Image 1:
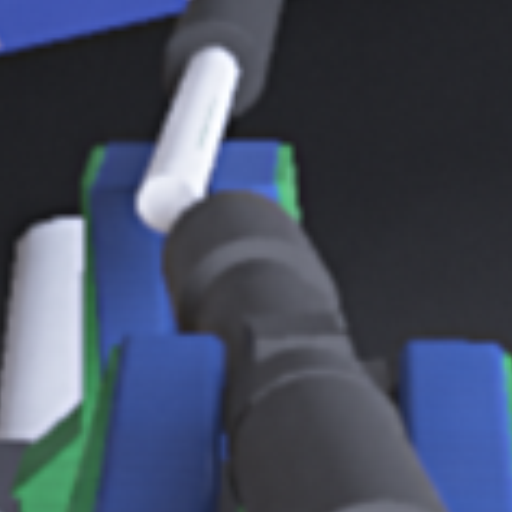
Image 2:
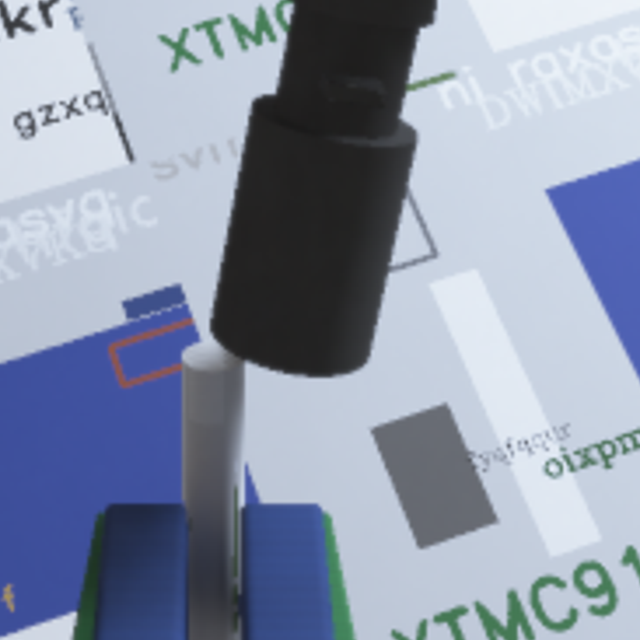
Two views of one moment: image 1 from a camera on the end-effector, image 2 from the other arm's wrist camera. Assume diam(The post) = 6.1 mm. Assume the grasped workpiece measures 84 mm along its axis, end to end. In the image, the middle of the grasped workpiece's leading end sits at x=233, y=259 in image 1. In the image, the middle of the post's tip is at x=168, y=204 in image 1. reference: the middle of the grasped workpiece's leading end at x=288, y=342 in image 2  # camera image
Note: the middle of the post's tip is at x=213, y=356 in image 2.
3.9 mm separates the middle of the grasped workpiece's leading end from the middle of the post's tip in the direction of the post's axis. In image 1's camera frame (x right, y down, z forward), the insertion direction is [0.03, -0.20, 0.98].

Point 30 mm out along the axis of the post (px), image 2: x=213, y=52
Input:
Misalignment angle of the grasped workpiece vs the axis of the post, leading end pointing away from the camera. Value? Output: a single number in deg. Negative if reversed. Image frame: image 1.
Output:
7.4
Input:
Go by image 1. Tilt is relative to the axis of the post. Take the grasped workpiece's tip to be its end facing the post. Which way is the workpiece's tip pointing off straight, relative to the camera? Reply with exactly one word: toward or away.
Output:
away
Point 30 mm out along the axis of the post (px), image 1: x=133, y=307
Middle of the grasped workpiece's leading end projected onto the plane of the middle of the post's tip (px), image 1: x=236, y=246
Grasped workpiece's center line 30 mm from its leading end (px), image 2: x=354, y=23
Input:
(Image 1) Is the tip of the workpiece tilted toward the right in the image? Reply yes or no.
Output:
no
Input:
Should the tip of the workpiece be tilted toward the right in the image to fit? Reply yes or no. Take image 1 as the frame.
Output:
yes
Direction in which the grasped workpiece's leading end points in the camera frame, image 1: [-0.14, -0.11, 0.98]
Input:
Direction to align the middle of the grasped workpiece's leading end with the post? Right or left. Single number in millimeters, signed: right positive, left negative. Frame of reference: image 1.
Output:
-8
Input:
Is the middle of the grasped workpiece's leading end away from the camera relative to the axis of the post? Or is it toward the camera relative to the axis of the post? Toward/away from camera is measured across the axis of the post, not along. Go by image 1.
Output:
Away
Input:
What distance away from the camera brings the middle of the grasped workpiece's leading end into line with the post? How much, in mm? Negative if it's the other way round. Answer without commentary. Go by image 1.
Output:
-3
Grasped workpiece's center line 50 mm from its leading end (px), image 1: x=301, y=418
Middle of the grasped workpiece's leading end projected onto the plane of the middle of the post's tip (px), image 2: x=288, y=380
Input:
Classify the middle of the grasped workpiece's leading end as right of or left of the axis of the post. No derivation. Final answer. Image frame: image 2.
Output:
Right
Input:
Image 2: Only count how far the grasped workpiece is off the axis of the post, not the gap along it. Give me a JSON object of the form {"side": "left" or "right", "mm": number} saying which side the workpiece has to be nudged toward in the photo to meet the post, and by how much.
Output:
{"side": "left", "mm": 7}
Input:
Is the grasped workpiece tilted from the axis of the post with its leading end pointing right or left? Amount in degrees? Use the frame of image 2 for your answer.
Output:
Left, 10.0°
